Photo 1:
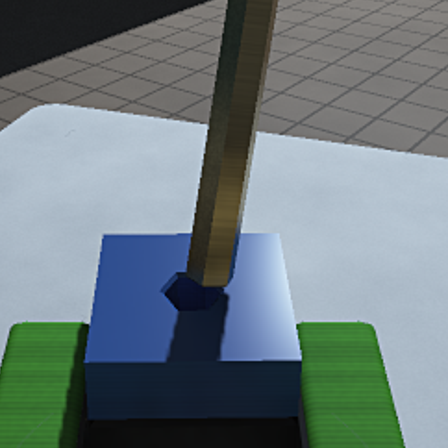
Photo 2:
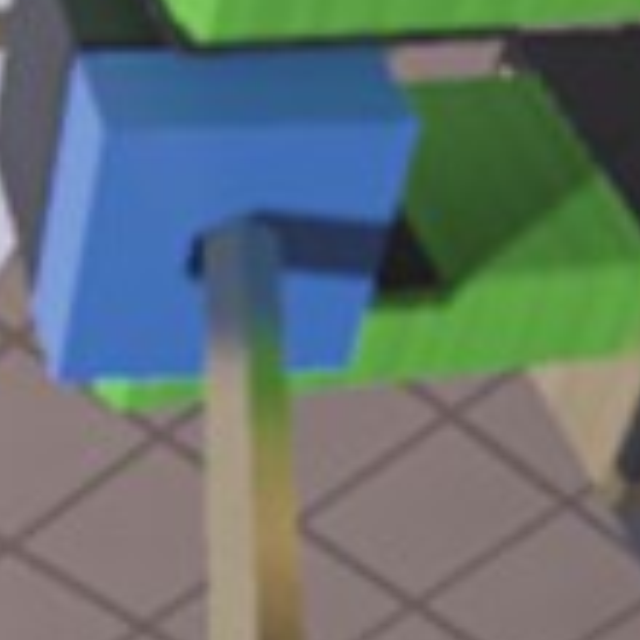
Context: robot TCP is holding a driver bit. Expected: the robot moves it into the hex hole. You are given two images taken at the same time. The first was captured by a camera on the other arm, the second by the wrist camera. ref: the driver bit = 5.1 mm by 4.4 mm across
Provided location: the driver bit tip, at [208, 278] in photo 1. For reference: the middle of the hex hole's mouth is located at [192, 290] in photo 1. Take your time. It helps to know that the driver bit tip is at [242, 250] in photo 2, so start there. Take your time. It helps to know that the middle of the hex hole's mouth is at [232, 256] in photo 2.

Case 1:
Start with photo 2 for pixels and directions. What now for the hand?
Swing the driver bit's back end 10° right and 15° farther from the camera, pivoting on its tip. Roll it 11° clockwise, as seen from its back end. Move the driver bit 0.6 mm left and 1.6 mm farther from the camera. Then push it straight in.
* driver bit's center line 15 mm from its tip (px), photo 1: [231, 136]
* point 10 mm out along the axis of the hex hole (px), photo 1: [191, 208]
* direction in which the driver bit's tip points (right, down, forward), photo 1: [-0.15, 0.98, 0.14]
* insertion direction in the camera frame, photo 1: [0.00, 0.92, 0.40]
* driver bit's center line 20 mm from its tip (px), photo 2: [249, 455]
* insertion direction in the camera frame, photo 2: [-0.24, -0.62, 0.74]
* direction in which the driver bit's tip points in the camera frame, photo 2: [0.00, -0.48, 0.88]
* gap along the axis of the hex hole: 1.4 mm
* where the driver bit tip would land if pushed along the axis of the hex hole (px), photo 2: [236, 235]
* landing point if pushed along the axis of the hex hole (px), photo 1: [208, 289]

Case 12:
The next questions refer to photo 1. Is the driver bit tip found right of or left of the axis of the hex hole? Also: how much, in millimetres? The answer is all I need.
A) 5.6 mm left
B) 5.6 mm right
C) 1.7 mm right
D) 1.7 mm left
C

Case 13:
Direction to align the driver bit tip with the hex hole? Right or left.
left

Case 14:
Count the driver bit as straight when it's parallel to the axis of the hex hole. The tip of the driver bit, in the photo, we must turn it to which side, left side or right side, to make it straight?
right

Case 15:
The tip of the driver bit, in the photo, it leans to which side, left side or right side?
left

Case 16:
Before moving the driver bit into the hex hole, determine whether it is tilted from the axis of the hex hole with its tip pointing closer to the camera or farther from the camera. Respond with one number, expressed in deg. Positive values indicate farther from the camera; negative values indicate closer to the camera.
-16
